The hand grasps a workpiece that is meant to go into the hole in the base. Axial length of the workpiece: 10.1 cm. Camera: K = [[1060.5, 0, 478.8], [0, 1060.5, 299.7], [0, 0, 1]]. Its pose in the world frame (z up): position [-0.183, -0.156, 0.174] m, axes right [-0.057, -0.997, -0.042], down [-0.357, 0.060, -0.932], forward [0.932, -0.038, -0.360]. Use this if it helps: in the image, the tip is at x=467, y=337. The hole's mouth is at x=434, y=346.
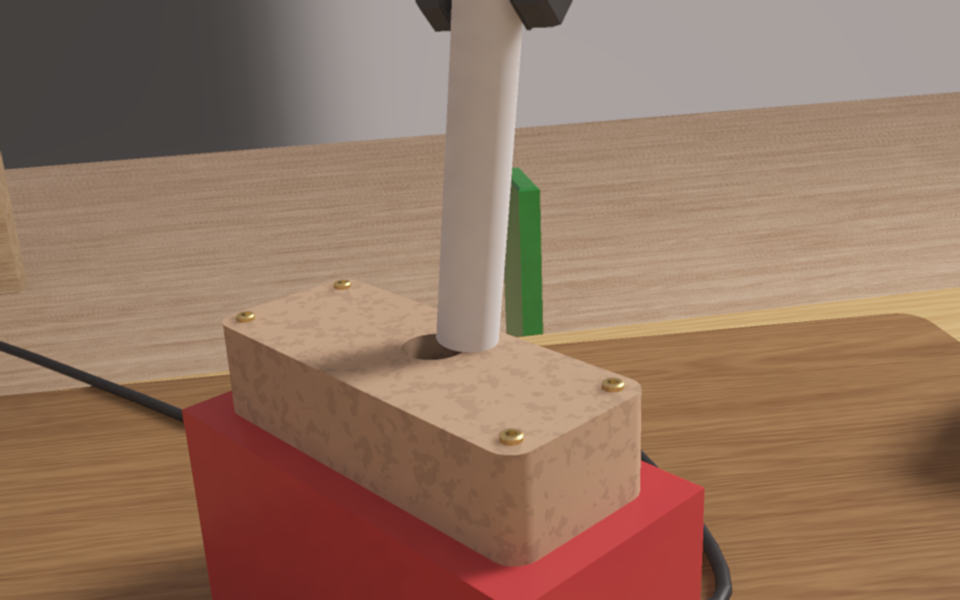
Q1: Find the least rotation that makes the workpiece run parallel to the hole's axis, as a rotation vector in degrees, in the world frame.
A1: [-6, 4, 0]
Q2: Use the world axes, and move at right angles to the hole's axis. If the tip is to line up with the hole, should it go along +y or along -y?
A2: +y
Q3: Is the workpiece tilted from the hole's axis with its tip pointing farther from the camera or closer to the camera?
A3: farther
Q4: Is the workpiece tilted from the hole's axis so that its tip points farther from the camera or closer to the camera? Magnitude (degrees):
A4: farther, 4.0°
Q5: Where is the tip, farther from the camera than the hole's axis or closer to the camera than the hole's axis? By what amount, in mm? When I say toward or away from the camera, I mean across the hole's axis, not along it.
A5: farther, 2 mm
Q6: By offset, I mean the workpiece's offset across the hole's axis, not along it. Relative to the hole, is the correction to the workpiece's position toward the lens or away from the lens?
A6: Toward the lens
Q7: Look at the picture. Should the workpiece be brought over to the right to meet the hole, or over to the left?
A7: left
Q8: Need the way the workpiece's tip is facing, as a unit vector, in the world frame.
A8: [0.07, 0.10, -0.99]
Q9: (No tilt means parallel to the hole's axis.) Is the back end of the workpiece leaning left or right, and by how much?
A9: Right, 5.7°
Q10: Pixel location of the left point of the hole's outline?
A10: x=401, y=348
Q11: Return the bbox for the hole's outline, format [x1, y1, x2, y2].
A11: [401, 333, 467, 360]
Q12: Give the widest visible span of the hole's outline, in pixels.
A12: 66 px
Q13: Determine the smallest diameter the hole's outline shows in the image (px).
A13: 26 px
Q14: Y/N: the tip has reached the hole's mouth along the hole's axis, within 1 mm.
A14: yes
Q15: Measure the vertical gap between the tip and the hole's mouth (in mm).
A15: 1 mm
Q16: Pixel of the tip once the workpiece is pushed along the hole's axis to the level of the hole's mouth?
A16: x=467, y=341
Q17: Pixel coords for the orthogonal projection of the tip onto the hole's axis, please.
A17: x=434, y=342
